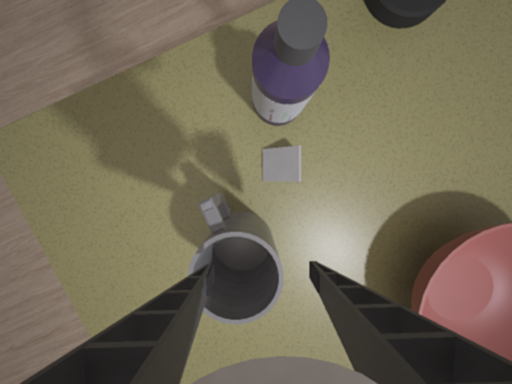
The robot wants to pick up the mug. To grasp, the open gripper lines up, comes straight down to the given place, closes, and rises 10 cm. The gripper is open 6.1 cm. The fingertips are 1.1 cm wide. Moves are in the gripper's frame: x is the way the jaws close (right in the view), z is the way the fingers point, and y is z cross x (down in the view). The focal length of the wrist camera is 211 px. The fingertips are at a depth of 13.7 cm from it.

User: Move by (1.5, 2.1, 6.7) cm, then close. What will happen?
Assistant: It's held firmly, and lifts cleanly.

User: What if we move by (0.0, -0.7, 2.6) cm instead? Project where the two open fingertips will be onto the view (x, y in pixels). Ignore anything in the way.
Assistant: (220, 247) and (299, 245)

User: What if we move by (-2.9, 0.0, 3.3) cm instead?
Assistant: (185, 253) and (261, 251)
